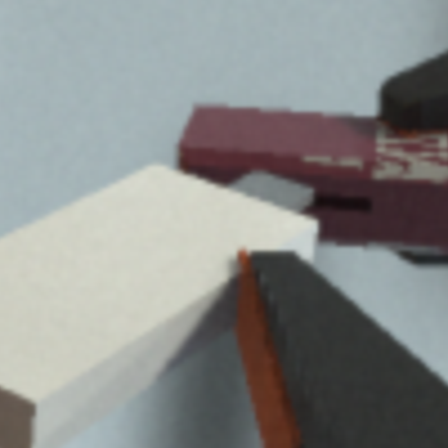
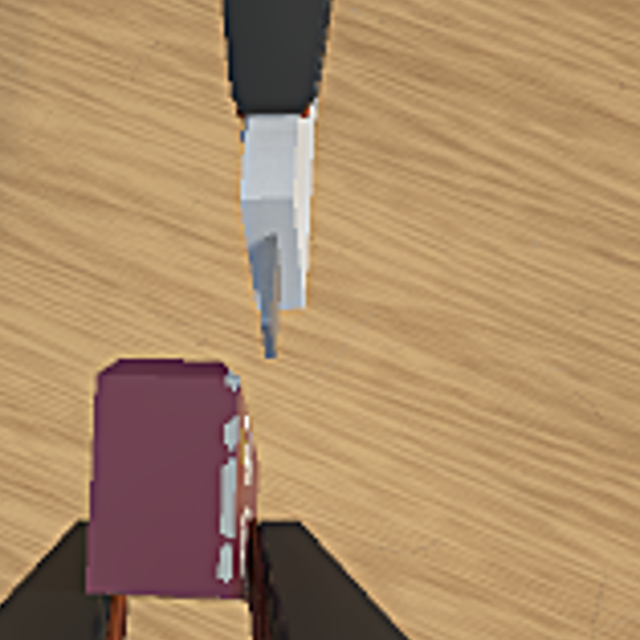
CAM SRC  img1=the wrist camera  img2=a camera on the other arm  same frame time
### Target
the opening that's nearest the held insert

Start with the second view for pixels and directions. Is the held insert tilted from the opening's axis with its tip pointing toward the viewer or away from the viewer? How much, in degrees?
24° toward
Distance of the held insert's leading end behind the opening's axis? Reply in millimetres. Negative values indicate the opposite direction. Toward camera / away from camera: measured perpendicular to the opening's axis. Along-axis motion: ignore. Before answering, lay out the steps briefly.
The second view: tip at (268,342), opening at (209,428)
The first view: tip at (286,184), opening at (337,202)
Let g be the gap along the axis, d the offset away from the second view's camera, and s the offset to the right in the second view
s ≈ 5.3 mm
In the second view it looks 8.6 mm out along the axis: 0.99 g - 0.14 d = 8.6
In the first view it looks -4.9 mm across the axis (right is positive): -1.0 d - 0.09 s = -4.9
Solving: g = 9.3 mm, d = 4.4 mm
=> 4.4
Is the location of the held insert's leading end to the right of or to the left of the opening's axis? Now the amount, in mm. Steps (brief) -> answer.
Tip at (268,342), opening at (209,428)
Gap along the axis ≈ 9.3 mm
Pushed straight in, it lands at (264,437)
Its miss has a component of 55.4 px to the right
Scale that way ≈ 10.5 px/mm
Offset = 55.4 / 10.5 = 5.3 mm
=> 5.3 mm right
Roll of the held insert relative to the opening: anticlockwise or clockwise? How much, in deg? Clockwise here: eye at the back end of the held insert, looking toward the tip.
5° clockwise
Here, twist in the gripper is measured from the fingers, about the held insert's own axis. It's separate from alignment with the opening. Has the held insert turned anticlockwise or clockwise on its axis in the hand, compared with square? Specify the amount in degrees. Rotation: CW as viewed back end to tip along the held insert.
6° clockwise
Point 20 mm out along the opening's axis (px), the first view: (326,283)
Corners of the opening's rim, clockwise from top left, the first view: (303,192), (372,198), (371,212), (302,206)
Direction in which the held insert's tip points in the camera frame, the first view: [0.58, -0.31, 0.75]
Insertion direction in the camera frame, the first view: [0.20, -0.39, 0.90]
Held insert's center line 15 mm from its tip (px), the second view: (276,222)
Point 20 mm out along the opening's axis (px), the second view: (218,218)
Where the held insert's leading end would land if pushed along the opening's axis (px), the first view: (294,152)
